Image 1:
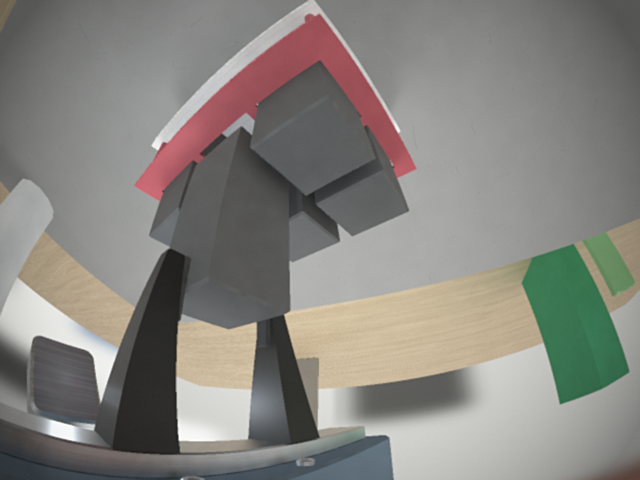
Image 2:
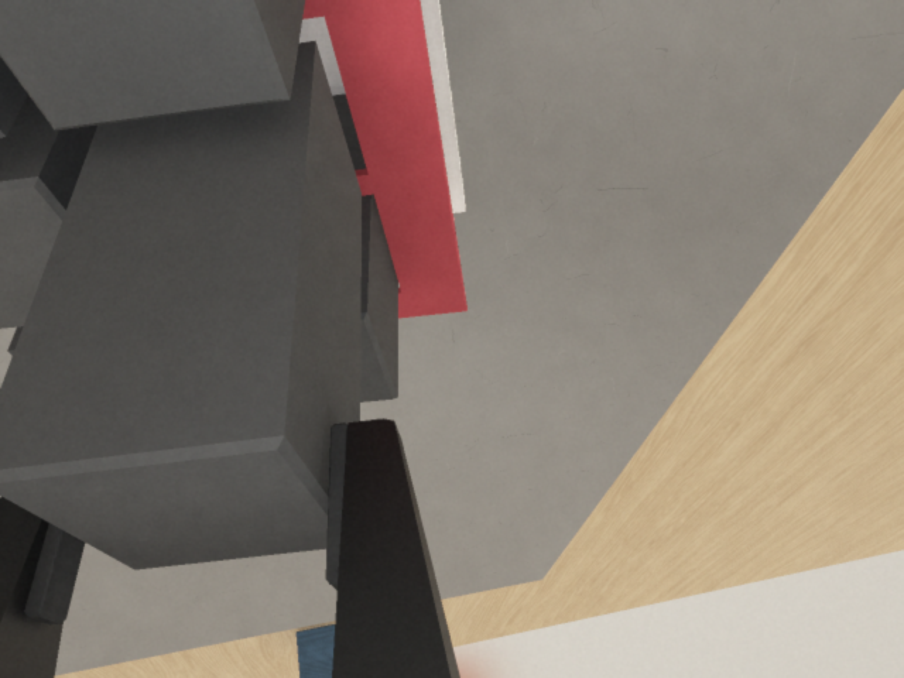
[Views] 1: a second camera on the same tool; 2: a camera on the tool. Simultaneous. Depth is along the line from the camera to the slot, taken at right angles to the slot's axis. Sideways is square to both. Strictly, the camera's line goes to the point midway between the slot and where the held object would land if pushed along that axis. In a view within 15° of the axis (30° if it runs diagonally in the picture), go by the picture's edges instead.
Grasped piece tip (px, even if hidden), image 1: (242, 165)
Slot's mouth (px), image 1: (245, 154)
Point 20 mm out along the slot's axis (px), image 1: (240, 184)
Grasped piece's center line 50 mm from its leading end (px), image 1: (225, 263)
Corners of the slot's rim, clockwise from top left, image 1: (199, 153), (246, 112), (293, 157), (246, 188)
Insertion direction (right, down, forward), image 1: [-0.09, -0.83, 0.55]
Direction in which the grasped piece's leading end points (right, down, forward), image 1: [-0.07, -0.82, 0.57]
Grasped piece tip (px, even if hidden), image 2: (253, 135)
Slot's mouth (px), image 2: (260, 116)
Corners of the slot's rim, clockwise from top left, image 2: (127, 43), (324, 16), (368, 174), (210, 193)
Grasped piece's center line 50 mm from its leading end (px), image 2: (213, 390)
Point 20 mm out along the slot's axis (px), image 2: (245, 195)
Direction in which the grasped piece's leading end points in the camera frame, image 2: [-0.07, -0.82, 0.57]
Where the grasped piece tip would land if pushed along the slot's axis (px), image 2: (258, 109)
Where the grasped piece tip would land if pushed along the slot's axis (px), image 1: (243, 155)
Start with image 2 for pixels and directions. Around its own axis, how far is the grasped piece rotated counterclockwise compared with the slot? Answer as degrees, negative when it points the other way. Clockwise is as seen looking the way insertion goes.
0.0
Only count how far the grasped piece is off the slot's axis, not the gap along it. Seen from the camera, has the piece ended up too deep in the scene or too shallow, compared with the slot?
Too shallow
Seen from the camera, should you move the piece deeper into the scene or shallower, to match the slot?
Deeper
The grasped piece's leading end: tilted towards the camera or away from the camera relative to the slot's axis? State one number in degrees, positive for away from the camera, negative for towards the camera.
0.8
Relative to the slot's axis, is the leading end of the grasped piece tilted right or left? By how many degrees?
Left, 1.4 deg
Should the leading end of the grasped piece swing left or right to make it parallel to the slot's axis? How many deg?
Right, 1.4 deg
